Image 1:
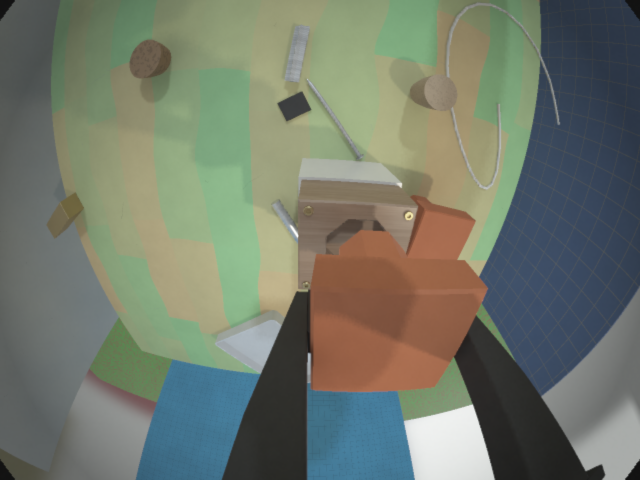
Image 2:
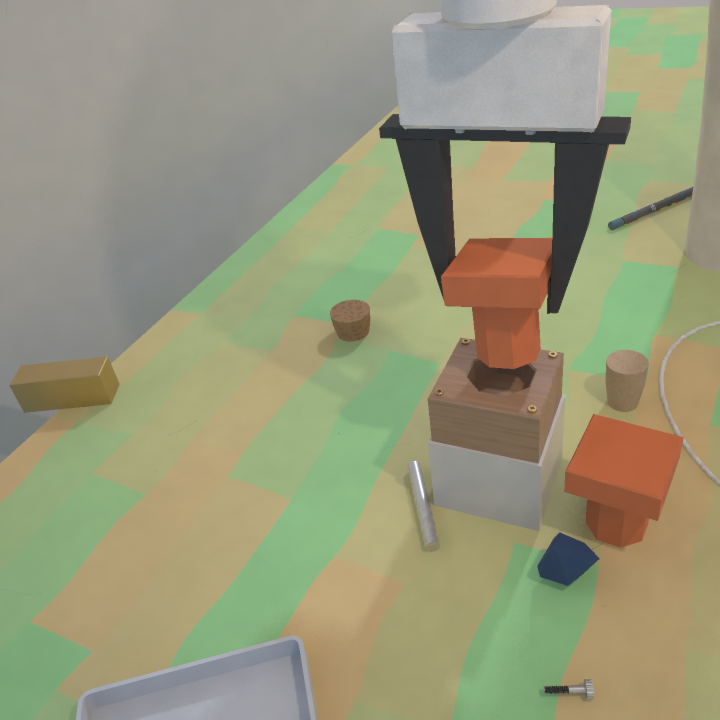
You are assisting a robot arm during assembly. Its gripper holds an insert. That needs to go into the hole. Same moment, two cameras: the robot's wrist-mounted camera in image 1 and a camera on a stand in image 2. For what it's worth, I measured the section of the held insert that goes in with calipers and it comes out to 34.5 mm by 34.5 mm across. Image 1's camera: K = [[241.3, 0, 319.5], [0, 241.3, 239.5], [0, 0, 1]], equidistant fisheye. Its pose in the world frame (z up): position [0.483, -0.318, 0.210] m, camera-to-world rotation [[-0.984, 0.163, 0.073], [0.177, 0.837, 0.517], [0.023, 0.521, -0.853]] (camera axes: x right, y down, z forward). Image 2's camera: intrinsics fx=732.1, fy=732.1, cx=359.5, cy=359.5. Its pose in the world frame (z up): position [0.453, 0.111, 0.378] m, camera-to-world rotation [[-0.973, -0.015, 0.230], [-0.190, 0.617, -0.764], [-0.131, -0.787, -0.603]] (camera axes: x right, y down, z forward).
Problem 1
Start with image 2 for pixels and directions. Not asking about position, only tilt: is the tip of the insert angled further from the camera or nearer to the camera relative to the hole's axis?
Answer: nearer
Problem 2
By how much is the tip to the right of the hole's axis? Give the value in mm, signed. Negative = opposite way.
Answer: 4.8
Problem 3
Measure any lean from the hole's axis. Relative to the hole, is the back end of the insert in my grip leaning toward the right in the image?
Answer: No
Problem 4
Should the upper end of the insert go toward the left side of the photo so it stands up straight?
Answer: No
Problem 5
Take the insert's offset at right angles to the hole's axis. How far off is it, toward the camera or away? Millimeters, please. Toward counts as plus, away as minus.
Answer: -1.3 mm
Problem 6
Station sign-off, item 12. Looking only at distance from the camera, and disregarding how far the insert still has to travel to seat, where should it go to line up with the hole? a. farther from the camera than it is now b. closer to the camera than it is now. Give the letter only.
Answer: b
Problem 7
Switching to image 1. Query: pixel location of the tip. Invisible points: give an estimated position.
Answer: [370, 260]
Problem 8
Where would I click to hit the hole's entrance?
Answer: [358, 249]
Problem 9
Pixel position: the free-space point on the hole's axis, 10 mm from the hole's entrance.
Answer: [361, 260]
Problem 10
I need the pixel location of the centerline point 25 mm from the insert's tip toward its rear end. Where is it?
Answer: [377, 288]
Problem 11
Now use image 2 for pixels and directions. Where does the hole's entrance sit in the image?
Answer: [500, 372]
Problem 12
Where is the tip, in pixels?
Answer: [508, 353]
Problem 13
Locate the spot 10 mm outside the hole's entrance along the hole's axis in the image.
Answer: [500, 359]
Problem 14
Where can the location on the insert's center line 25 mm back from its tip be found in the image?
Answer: [505, 315]
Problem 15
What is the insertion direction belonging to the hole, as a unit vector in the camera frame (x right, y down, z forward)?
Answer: [0.13, 0.79, 0.60]
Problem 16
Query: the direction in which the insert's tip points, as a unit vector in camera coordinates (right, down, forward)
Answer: [0.17, 0.86, 0.48]
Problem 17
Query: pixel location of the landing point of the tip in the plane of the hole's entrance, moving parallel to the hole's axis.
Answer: [509, 371]
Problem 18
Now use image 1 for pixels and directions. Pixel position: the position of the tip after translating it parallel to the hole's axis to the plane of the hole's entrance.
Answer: [366, 246]
